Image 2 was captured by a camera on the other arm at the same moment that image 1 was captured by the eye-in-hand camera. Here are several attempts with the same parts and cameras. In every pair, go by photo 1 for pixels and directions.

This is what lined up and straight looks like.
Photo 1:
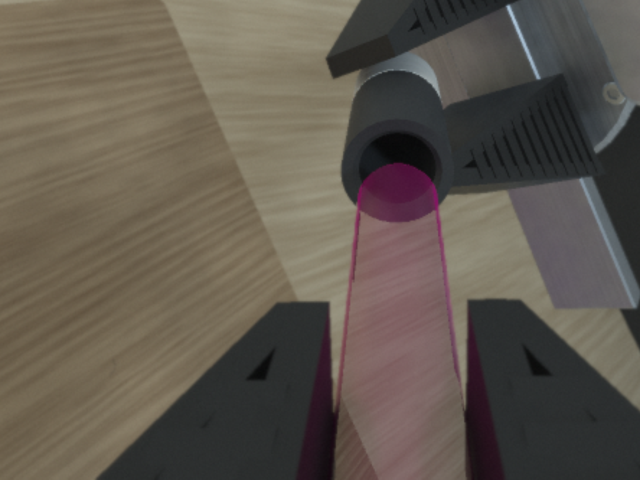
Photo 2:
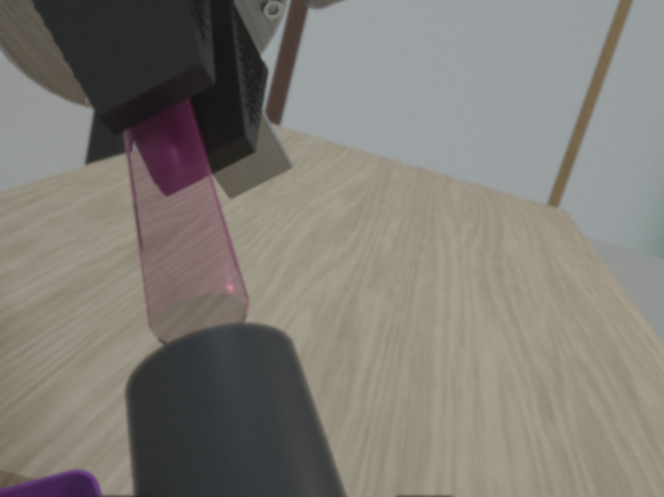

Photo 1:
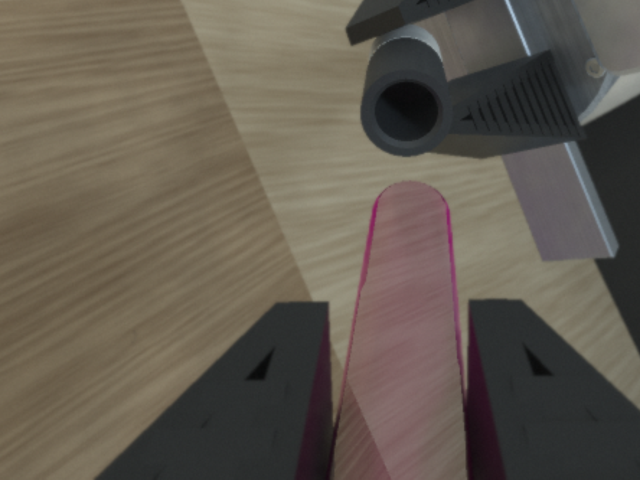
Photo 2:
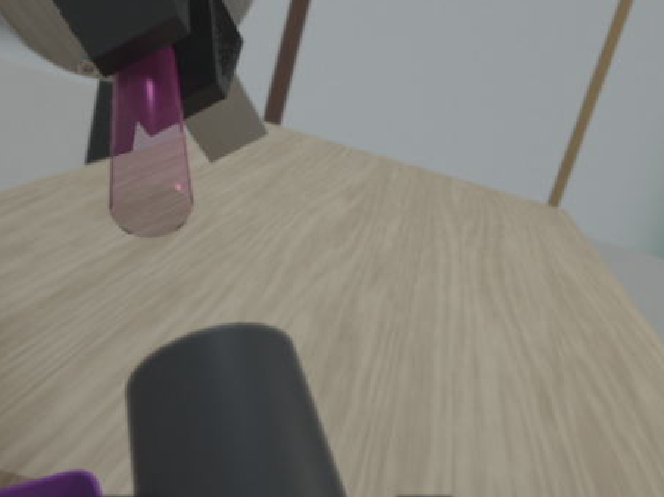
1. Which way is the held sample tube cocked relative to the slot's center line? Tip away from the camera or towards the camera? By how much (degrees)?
4 degrees away
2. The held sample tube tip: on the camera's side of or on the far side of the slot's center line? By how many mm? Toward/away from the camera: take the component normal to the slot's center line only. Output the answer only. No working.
3 mm to the far side

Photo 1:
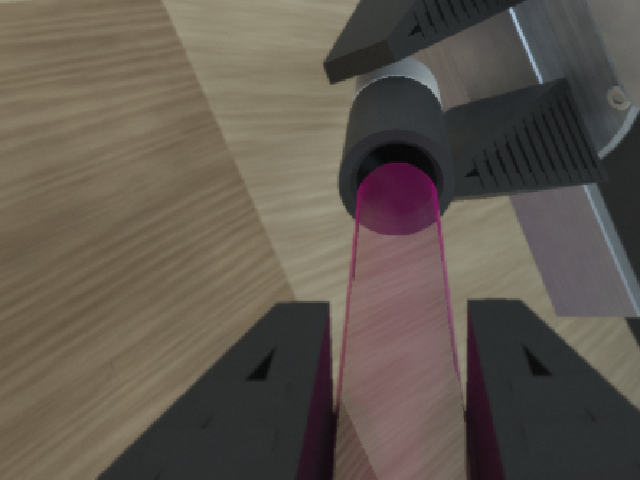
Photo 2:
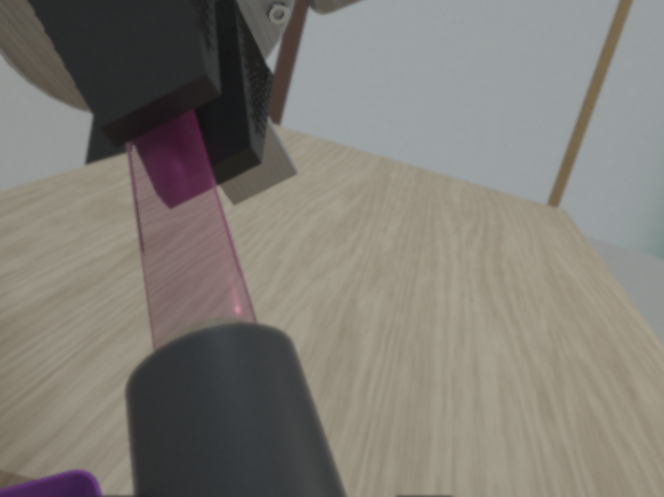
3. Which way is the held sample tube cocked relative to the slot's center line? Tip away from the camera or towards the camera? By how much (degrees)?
0 degrees
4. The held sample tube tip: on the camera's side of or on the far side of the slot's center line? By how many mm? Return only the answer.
0 mm
